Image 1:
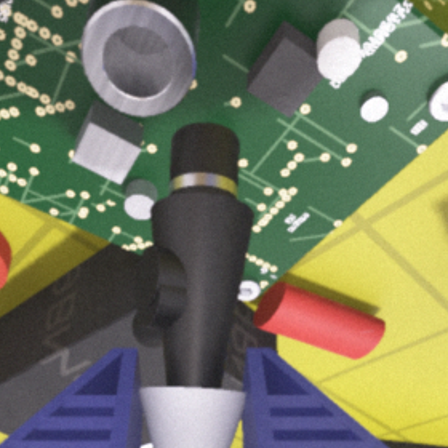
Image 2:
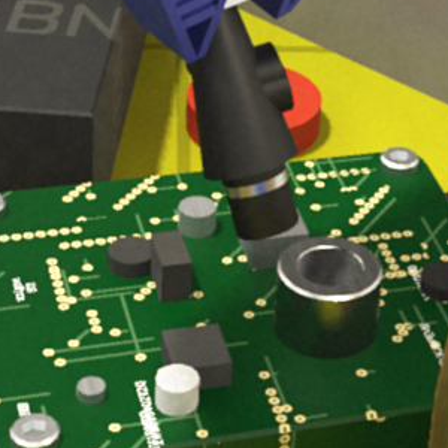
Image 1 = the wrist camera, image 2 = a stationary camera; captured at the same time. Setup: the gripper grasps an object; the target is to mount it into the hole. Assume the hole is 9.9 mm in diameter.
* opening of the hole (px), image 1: x=138, y=65
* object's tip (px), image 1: x=205, y=140
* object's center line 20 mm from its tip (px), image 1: x=198, y=285
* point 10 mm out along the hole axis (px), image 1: x=130, y=113
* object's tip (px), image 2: x=268, y=228
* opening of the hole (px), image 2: x=330, y=265
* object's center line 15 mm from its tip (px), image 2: x=242, y=132
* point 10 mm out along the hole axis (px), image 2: x=334, y=211
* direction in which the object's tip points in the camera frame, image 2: [0.24, 0.96, 0.16]
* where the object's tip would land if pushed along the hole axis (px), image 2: x=265, y=280
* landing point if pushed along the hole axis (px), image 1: x=208, y=95

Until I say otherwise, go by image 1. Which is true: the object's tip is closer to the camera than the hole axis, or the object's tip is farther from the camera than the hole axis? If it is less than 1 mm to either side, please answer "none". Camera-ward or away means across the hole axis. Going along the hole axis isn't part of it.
farther

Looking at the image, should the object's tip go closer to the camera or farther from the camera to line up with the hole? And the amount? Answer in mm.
2.7 mm closer

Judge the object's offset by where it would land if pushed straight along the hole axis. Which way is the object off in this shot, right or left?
It's off to the right.

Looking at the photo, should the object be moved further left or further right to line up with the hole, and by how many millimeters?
Further left, 10.3 mm

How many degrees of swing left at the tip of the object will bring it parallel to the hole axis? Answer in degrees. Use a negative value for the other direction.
-3

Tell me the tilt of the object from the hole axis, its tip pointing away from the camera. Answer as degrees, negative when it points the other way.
-24

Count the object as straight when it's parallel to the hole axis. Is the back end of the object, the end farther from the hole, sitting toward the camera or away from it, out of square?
Away from it

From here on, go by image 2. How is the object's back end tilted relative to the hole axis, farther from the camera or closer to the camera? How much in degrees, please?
17° farther

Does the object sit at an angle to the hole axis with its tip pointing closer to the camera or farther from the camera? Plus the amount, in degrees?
17° closer
